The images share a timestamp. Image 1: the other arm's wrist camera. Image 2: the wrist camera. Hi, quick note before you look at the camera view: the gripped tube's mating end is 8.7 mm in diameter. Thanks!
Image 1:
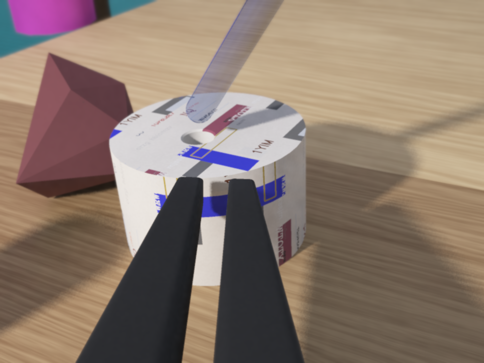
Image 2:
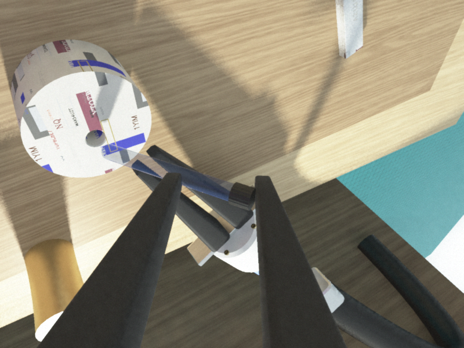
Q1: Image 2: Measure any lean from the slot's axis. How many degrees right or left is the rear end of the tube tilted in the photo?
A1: 34° right.
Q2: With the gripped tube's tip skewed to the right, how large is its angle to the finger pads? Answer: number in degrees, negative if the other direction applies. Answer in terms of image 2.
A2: -66
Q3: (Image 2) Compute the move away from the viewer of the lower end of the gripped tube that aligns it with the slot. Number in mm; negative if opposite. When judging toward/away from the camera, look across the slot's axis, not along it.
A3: -3
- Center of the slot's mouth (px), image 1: (198, 136)
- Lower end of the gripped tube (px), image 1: (194, 118)
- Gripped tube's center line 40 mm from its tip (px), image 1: (253, 20)
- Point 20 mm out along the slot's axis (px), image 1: (192, 79)
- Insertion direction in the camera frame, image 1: [0.06, 0.86, 0.50]
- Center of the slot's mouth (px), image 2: (96, 138)
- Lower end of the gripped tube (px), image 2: (103, 150)
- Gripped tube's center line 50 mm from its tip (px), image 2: (181, 175)
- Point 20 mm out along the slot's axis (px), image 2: (106, 159)
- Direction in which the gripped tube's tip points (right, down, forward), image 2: [-0.90, -0.28, 0.32]
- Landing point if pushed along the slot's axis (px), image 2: (99, 141)
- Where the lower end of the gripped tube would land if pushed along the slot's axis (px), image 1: (196, 141)
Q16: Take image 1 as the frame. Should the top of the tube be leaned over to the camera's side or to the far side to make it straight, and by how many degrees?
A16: To the far side, 20 degrees.
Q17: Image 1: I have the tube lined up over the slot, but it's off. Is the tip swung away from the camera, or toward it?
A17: Away from the camera.
